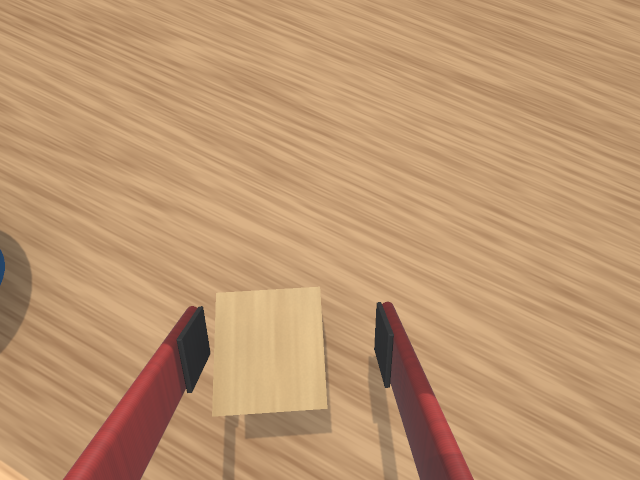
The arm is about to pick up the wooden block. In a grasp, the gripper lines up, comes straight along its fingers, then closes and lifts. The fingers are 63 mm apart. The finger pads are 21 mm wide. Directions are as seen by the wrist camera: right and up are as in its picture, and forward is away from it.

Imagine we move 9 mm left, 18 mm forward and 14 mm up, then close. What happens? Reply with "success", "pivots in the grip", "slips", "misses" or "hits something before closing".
success
